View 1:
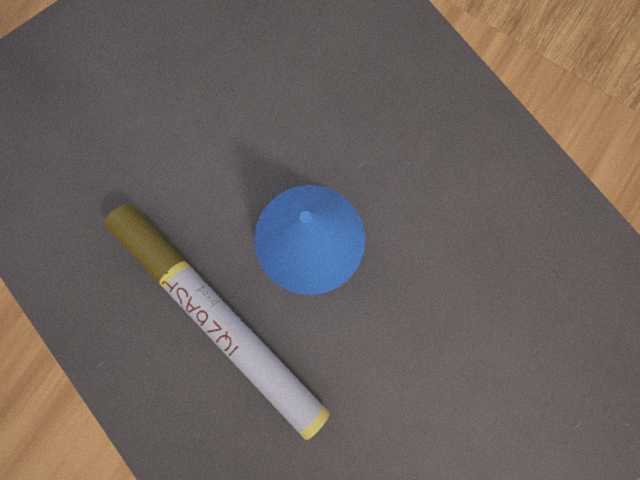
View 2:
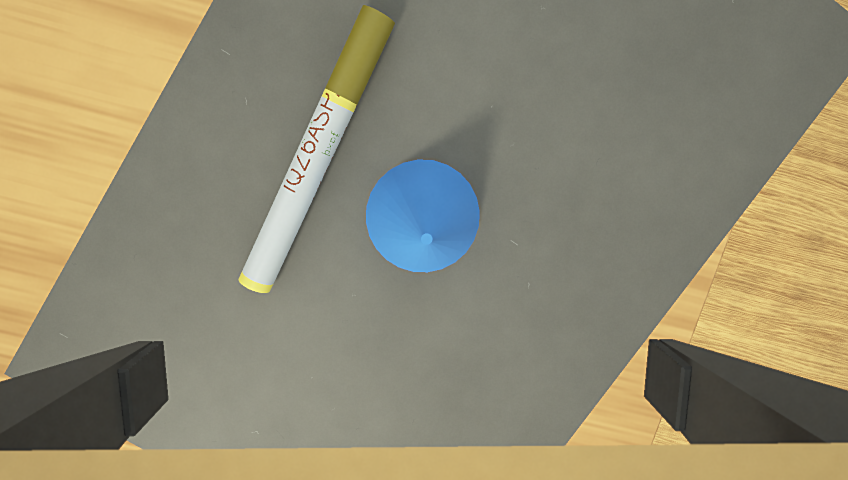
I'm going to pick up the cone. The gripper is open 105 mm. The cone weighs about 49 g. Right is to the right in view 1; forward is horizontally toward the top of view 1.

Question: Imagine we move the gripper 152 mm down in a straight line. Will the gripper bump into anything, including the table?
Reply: Yes.
